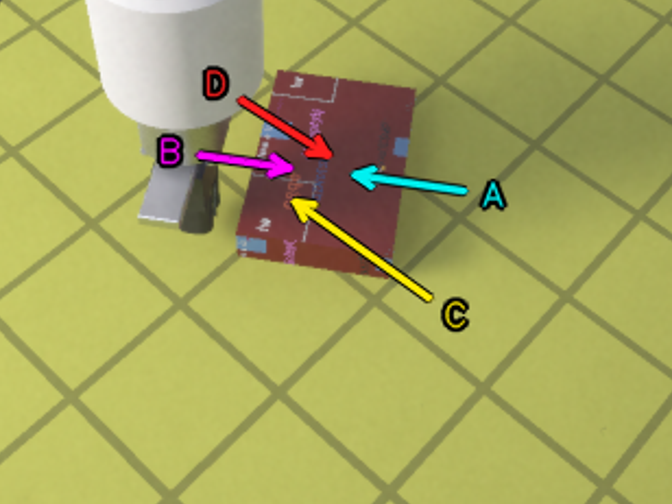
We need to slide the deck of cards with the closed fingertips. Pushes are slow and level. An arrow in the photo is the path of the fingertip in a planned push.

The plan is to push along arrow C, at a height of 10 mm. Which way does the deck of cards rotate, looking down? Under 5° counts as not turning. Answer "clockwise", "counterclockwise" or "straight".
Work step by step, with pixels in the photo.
The push goes from [429, 298] to [295, 201].
In the photo, it goes mostly left.
The center of mass is at [330, 169].
The push's line passes below the center of mass.
Pushing left, below the center of mass, turns it clockwise.
Answer: clockwise
